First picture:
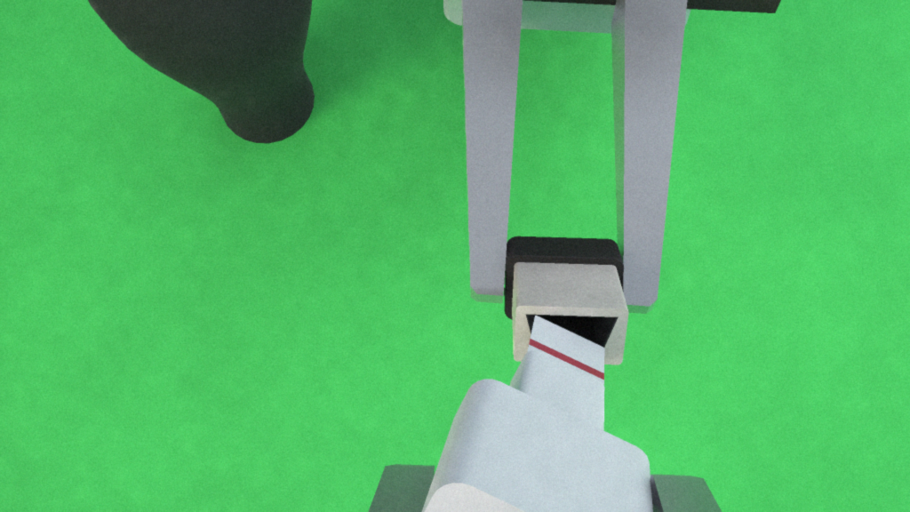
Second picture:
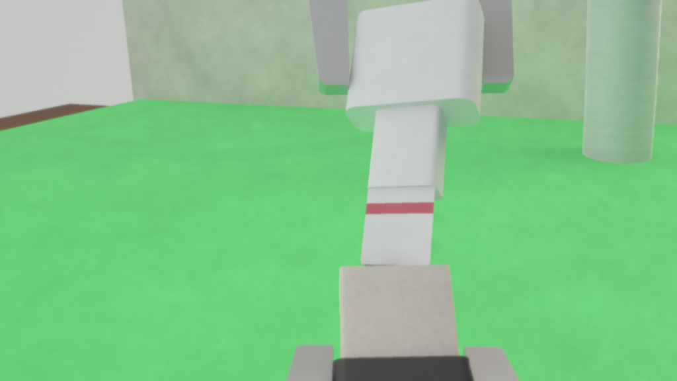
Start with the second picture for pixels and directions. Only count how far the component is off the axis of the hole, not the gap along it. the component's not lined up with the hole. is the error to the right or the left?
to the right
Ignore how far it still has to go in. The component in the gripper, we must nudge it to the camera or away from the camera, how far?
To the camera, 1.0 mm.
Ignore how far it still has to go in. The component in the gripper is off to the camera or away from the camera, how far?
Away from the camera, 1.0 mm.
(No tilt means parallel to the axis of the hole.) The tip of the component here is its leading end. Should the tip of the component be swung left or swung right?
It should be swung right.
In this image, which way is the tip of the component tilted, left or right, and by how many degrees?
Left, 9 degrees
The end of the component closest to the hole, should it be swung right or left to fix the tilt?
It should be swung right.
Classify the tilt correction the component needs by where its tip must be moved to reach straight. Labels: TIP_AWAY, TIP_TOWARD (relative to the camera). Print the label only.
TIP_TOWARD
